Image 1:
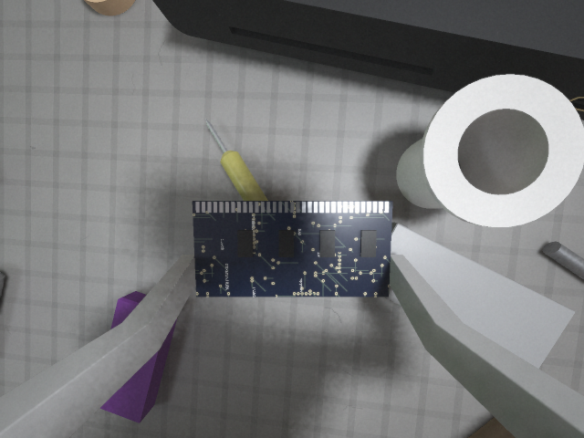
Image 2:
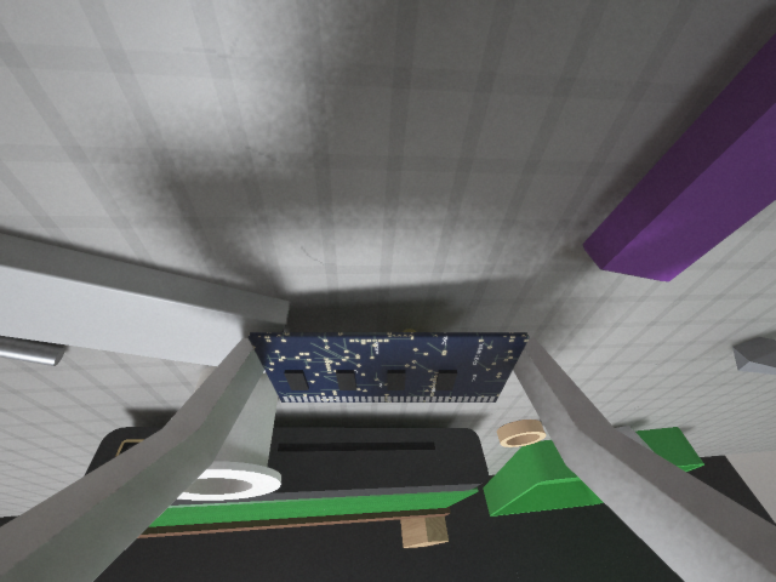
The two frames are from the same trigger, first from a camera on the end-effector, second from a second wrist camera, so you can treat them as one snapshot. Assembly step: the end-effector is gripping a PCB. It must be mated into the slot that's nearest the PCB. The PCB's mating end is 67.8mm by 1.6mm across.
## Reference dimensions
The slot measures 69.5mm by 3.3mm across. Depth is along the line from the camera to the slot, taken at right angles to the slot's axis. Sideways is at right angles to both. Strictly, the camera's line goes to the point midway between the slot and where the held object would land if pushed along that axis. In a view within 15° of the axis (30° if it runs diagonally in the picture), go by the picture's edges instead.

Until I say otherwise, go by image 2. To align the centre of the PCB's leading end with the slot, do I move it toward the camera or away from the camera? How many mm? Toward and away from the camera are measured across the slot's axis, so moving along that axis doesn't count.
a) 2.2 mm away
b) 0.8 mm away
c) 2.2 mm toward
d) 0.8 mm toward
a

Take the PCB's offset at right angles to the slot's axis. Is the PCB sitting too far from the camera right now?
No

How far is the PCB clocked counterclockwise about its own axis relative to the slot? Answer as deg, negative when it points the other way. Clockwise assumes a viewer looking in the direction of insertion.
-5.4

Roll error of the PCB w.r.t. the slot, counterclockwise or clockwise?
Clockwise
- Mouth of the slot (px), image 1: (328, 50)
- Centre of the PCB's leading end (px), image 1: (292, 200)
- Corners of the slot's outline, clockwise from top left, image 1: (228, 26), (436, 69), (430, 75), (231, 33)
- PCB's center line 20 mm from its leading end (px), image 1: (292, 258)
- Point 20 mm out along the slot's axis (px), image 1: (313, 110)
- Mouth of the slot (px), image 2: (361, 446)
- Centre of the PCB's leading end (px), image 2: (388, 400)
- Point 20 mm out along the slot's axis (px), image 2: (370, 429)
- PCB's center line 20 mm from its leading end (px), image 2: (388, 366)
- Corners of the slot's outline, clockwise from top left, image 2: (278, 443), (434, 441), (435, 449), (277, 451)
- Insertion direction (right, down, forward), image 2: [-0.25, 0.67, 0.70]
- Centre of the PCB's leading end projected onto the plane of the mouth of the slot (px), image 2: (358, 451)
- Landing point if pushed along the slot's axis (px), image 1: (332, 47)

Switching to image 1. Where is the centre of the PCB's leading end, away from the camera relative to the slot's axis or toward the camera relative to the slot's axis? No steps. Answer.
Toward

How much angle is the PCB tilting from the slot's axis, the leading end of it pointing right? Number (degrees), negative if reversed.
-14.6

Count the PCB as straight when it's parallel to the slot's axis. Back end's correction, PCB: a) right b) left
b
